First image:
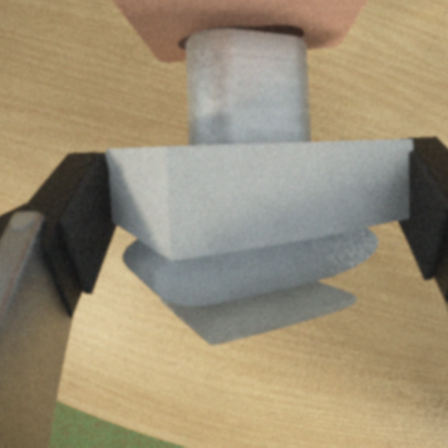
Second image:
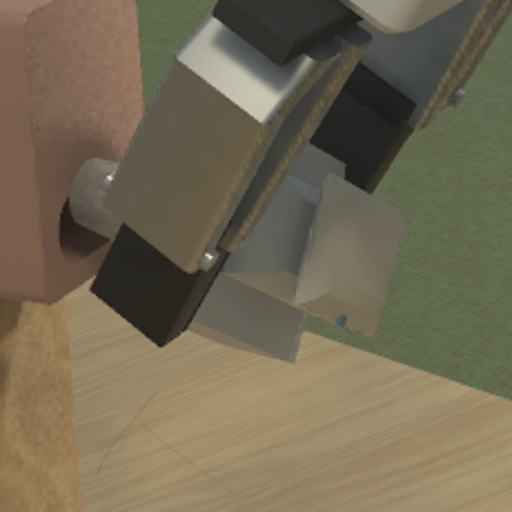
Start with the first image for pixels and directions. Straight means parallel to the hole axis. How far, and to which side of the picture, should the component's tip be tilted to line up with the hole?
3.4° to the left

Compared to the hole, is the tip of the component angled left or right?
Right.

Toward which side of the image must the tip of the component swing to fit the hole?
Left

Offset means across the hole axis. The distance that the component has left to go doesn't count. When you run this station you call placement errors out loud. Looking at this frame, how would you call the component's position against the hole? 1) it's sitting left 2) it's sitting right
2

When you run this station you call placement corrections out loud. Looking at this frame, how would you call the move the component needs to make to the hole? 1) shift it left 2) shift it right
1

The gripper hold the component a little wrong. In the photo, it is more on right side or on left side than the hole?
Right side

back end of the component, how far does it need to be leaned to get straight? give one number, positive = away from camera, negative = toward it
-5.0°

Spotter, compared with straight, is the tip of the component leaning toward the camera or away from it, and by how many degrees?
Toward the camera, 5.0°

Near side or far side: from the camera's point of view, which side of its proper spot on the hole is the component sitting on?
Near side
